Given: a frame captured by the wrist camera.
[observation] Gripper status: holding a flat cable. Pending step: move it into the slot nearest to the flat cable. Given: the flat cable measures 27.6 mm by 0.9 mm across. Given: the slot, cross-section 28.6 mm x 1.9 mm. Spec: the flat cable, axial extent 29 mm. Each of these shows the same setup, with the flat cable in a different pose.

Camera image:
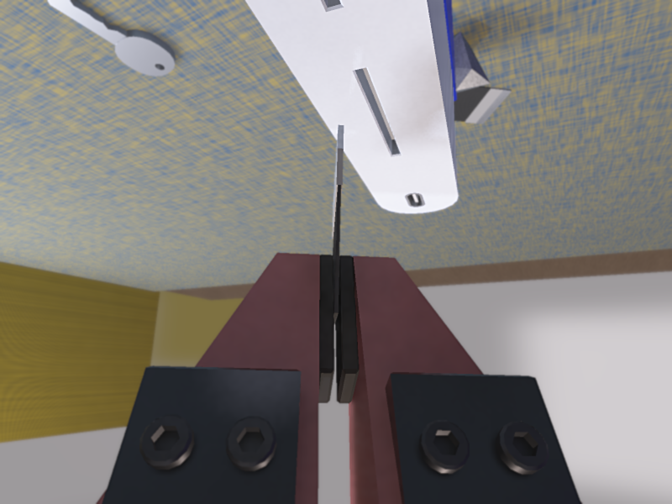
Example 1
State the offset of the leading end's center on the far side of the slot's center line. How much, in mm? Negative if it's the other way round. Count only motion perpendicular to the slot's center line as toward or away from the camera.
1.5
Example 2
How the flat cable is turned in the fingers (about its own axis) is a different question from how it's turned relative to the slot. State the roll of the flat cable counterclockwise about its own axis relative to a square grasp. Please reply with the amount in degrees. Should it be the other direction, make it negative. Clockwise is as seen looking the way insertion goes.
2
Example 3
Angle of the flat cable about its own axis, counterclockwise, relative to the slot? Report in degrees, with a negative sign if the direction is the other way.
-21

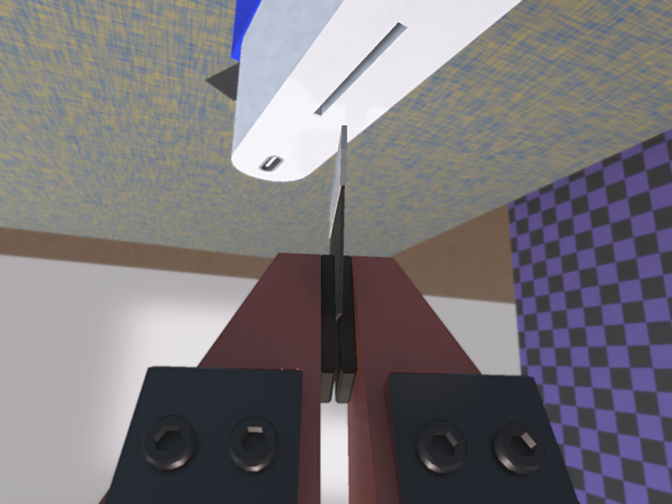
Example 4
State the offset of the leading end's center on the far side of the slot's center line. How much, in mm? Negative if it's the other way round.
4.4
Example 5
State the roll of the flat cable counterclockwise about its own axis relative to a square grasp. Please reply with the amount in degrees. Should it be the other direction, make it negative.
0
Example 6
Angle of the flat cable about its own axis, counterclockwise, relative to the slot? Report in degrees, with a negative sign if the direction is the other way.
26

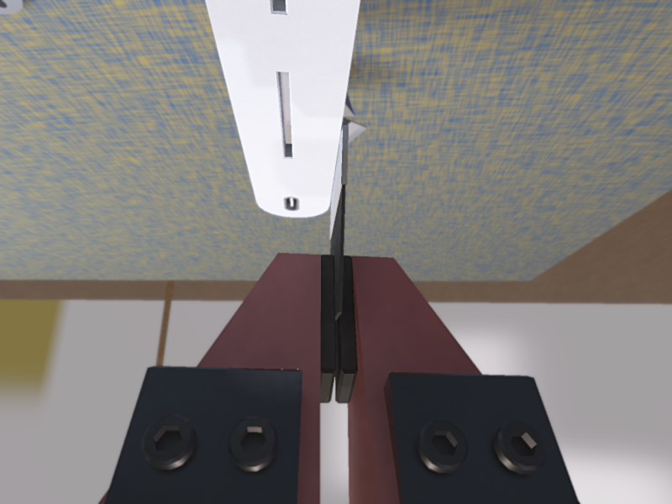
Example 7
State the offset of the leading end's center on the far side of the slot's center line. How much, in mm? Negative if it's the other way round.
-5.4
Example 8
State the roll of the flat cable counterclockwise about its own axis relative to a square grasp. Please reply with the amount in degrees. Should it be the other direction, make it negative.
0
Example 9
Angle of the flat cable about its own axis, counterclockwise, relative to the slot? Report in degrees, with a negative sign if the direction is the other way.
0

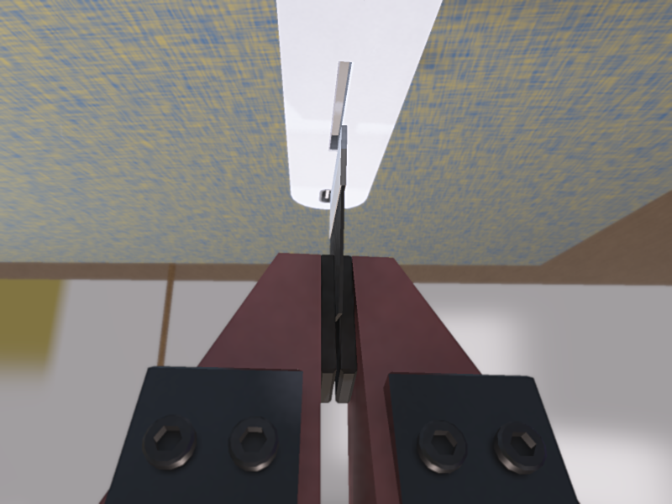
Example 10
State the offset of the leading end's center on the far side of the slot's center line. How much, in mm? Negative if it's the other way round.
0.0
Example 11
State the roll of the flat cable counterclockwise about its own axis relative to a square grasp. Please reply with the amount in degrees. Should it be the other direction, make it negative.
0
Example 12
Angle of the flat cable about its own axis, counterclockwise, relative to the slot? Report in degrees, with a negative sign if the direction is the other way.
0

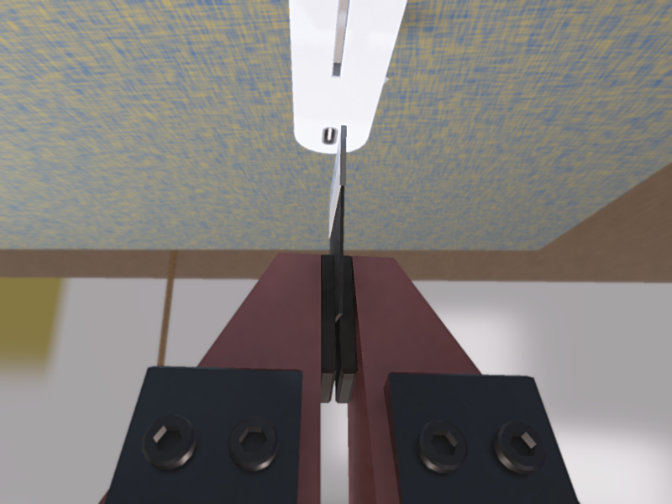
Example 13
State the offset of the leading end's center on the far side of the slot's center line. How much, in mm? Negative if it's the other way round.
0.2
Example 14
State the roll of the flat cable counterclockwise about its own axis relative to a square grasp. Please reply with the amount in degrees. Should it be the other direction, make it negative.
0
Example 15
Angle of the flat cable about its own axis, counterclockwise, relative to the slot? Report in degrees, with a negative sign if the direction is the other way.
0

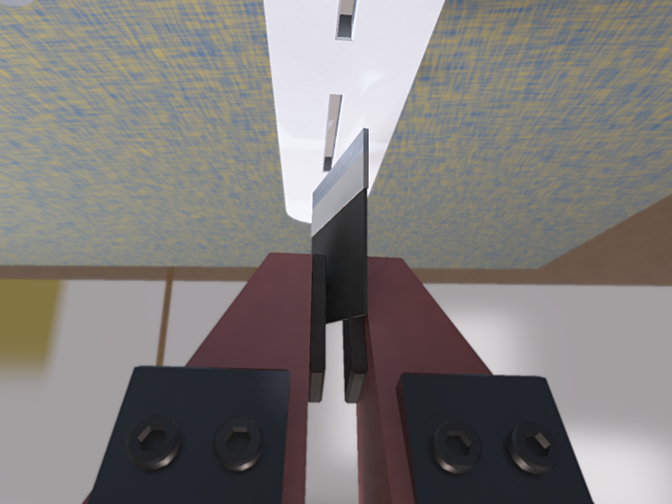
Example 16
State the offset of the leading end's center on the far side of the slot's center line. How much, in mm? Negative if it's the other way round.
-2.8
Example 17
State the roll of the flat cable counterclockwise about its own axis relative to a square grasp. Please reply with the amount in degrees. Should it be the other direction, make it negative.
-16
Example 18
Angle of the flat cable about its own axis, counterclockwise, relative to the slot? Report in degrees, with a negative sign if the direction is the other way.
-15

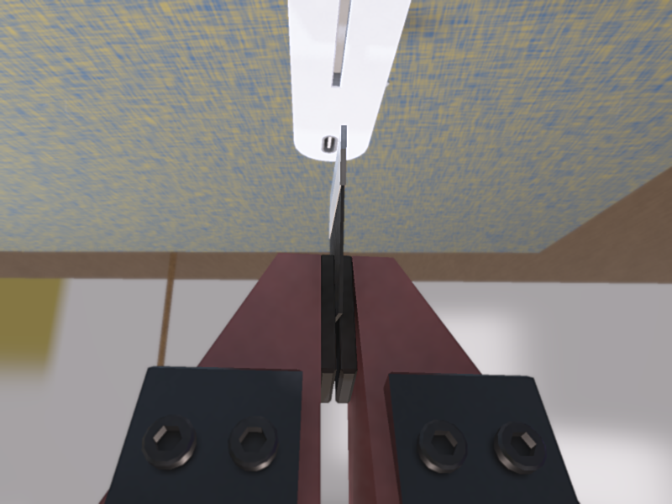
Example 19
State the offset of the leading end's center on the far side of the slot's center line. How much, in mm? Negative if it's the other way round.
0.4
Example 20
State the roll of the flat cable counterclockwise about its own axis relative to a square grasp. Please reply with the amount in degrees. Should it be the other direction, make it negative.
0
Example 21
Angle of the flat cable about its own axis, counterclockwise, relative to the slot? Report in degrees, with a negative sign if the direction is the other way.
0

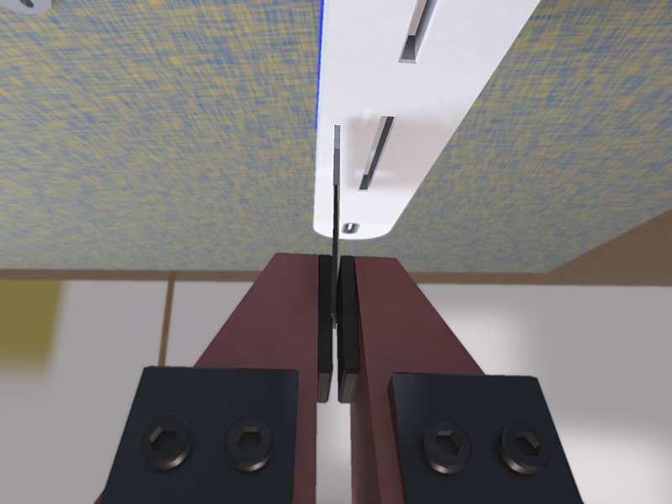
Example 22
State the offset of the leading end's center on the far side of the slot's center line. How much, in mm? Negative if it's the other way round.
-0.5
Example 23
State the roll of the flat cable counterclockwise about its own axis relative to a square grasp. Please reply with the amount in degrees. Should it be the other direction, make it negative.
5
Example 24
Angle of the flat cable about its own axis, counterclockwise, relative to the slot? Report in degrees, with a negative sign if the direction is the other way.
5
